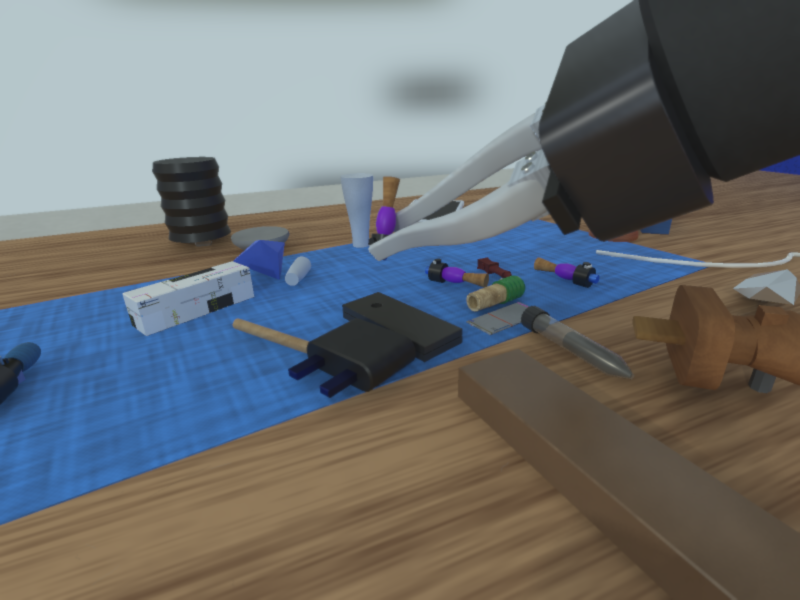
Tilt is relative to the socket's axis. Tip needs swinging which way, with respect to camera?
Away from the camera.
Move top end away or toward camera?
toward
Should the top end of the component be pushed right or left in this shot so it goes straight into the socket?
Left.
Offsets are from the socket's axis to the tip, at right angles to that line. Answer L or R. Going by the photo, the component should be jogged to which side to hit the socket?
L
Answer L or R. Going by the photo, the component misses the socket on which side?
R
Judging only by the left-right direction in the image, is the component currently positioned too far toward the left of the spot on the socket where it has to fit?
No
